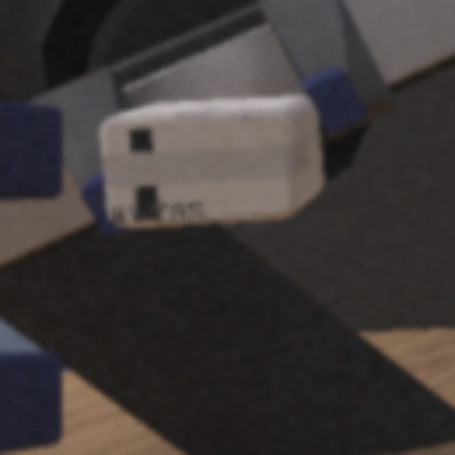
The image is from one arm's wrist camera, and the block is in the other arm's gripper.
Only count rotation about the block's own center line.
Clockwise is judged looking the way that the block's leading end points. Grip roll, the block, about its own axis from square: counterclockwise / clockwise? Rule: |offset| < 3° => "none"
counterclockwise
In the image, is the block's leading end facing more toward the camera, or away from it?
toward
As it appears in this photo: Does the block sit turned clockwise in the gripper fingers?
yes
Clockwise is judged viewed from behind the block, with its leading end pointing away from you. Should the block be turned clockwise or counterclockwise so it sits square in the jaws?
clockwise
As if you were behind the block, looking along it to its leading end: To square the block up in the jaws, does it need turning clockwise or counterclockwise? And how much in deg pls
clockwise, 23°
